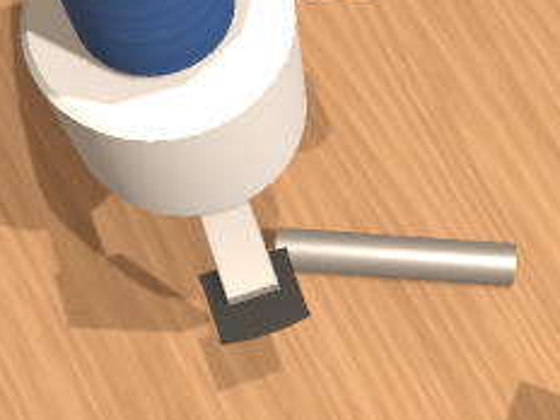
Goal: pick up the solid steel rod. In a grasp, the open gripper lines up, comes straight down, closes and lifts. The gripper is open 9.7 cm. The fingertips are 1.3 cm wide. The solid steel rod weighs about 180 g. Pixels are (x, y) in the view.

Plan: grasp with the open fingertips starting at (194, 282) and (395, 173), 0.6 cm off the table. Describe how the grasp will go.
It slips out as the fingers close.
